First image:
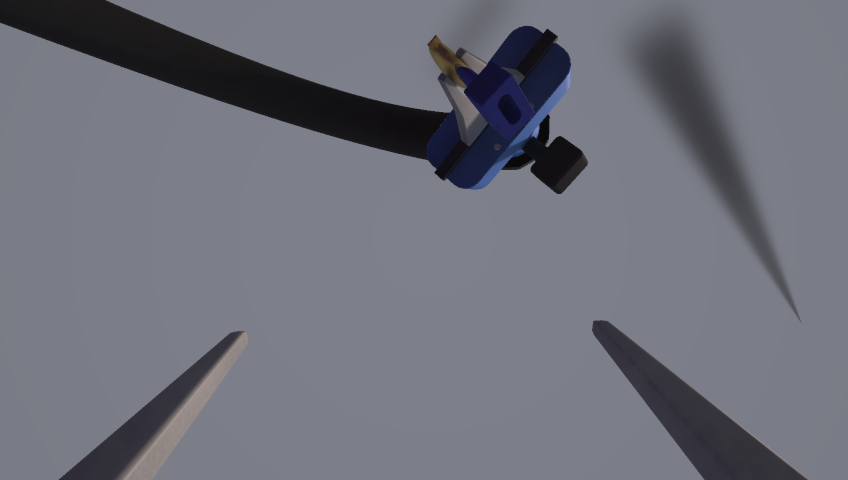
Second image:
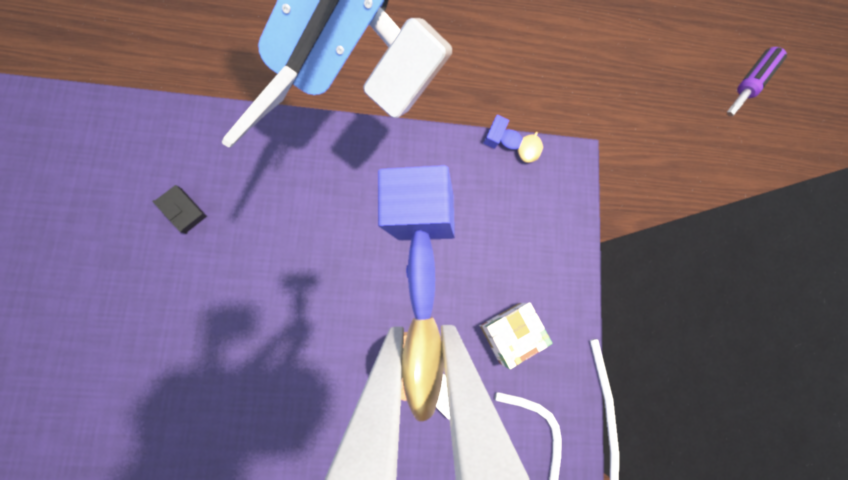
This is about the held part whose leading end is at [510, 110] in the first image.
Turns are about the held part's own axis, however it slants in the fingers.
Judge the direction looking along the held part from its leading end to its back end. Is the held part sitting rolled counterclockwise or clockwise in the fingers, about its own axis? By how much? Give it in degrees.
7° clockwise
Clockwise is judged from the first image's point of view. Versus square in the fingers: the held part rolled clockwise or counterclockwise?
Clockwise
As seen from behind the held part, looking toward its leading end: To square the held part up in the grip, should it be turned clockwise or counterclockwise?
Clockwise
